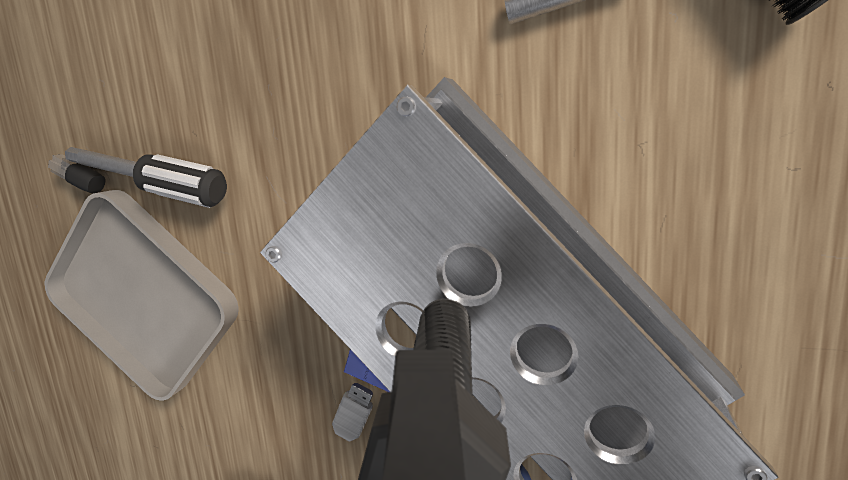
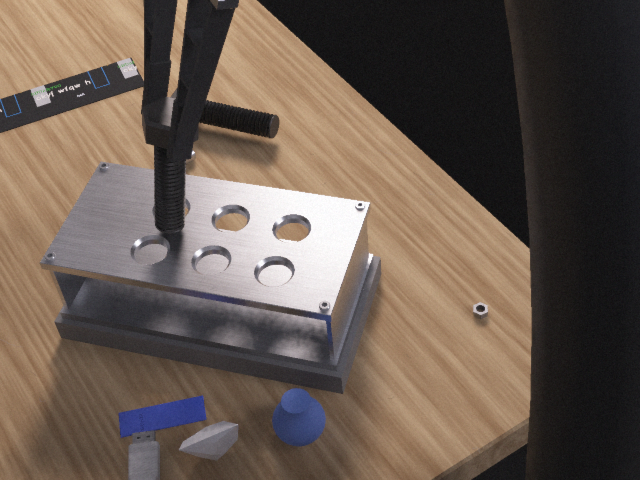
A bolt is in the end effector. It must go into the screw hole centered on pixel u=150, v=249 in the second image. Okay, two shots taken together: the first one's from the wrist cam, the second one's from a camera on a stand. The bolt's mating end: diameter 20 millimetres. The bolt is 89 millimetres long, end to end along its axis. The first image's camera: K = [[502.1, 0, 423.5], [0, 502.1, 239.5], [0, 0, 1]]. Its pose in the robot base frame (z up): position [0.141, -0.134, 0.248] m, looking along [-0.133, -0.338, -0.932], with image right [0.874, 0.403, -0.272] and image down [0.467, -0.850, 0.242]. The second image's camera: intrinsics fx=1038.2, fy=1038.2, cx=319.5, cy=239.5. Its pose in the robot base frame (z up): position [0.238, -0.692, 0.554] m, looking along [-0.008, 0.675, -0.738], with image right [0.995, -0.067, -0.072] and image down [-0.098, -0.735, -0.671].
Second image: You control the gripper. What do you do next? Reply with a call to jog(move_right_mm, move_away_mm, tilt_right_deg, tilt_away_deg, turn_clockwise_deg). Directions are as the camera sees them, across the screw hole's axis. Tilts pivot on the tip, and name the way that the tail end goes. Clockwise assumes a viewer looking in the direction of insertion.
jog(-16.3, -12.3, -11, -3, 0)
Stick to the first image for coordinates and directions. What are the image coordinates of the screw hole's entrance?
[404, 330]
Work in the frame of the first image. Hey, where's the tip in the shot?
[445, 321]
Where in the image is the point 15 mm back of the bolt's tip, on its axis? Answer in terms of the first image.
[443, 337]
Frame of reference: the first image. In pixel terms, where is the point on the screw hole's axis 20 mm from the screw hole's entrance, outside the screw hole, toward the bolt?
[388, 352]
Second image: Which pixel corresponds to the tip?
[169, 224]
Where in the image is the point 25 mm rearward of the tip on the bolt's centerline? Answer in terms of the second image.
[169, 194]
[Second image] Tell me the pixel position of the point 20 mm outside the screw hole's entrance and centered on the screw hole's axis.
[144, 228]
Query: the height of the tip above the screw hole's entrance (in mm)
5.2
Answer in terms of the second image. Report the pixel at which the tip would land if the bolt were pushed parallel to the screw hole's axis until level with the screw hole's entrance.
[171, 229]
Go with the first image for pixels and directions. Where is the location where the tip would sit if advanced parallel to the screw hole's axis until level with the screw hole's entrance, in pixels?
[448, 315]
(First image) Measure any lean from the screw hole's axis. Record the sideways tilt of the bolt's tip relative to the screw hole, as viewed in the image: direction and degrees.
Left, 11°
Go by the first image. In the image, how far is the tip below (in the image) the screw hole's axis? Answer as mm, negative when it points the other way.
-8.7
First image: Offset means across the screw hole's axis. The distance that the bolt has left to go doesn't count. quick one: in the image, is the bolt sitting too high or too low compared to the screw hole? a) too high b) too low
a
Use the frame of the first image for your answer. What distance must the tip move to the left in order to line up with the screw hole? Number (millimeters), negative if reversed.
+18.5
